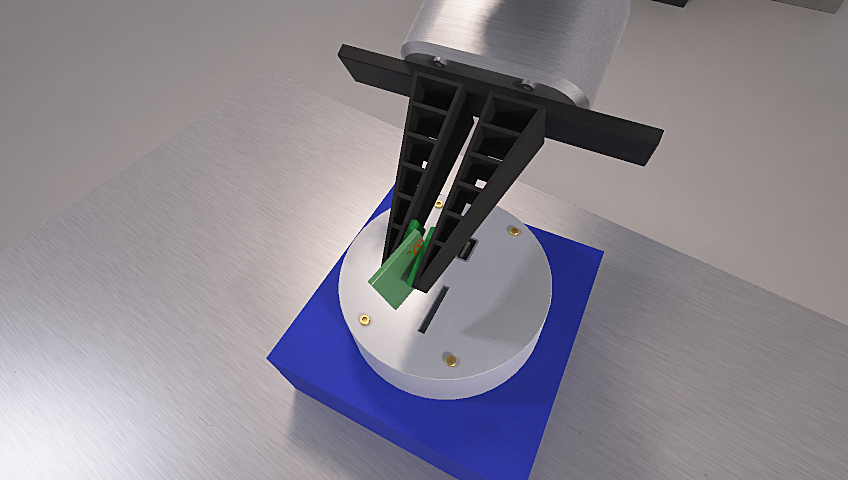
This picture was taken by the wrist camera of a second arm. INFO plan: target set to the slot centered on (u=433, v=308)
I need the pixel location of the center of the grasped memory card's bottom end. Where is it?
(414, 286)

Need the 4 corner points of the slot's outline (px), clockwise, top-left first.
(443, 284), (449, 287), (424, 334), (417, 330)

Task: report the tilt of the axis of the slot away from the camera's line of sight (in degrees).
27°

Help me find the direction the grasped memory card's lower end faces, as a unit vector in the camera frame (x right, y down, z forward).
[0.18, 0.41, 0.89]

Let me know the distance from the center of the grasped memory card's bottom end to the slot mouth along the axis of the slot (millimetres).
23 mm

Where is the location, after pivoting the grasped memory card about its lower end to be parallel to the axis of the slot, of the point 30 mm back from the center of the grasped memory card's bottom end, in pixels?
(407, 242)

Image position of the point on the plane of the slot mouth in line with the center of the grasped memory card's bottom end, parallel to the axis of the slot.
(418, 312)

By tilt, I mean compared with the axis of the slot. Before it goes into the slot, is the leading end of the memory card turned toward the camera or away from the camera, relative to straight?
away

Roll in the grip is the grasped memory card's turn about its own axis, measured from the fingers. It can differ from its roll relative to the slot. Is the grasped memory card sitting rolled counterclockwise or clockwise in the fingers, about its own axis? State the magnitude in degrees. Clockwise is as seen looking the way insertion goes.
Clockwise, 15°

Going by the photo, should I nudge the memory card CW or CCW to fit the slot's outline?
Nudge it 15° CCW.

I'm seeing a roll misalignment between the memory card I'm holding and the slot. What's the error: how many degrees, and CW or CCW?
15° CW

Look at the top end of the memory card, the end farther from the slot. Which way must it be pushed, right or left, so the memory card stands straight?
Right
